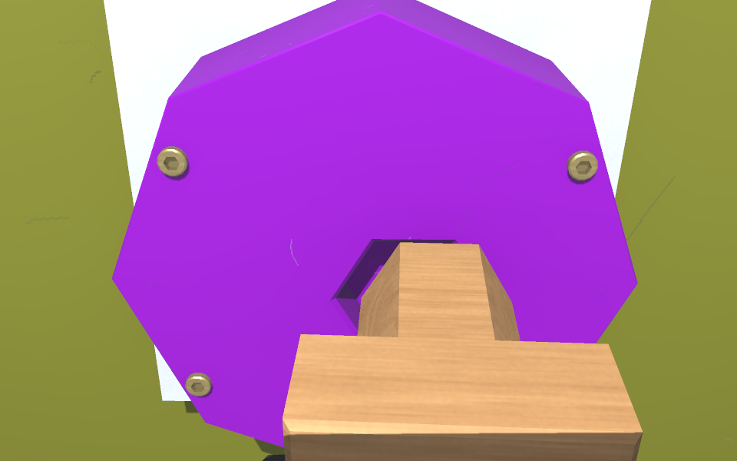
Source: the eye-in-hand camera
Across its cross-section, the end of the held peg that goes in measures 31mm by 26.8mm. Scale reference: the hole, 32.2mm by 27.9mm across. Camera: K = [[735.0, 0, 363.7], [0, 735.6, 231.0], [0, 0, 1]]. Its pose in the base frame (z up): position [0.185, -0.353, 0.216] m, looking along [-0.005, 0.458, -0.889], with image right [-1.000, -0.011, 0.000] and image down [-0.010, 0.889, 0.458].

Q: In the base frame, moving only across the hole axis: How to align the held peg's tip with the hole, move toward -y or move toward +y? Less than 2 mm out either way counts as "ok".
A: +y

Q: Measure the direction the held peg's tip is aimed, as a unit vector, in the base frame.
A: [-0.05, -0.02, -1.00]

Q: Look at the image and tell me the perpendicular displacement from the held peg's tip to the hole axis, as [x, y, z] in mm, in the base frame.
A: [4.9, 3.3, 0.0]

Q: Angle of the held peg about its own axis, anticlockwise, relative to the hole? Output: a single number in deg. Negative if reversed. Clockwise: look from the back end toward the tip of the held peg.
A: 1

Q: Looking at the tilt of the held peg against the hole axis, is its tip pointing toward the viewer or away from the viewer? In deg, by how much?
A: 1° toward

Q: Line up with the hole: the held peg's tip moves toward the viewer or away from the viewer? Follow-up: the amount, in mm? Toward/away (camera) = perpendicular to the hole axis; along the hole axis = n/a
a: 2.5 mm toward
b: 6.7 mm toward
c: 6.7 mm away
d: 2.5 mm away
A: d

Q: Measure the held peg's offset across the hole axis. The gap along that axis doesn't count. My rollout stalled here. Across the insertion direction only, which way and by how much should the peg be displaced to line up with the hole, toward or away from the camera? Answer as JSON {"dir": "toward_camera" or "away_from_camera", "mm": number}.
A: {"dir": "away_from_camera", "mm": 2.5}

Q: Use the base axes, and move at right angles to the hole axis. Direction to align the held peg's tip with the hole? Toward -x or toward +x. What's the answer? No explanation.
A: +x

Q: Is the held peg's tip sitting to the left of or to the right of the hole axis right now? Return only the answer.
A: right

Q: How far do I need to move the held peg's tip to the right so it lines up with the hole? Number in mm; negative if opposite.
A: -5.4
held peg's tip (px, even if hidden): (436, 296)
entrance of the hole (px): (410, 301)
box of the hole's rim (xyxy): [340, 243, 482, 354]
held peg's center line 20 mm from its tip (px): (439, 356)
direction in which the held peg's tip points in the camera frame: [0.05, -0.47, 0.88]
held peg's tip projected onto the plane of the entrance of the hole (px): (434, 288)
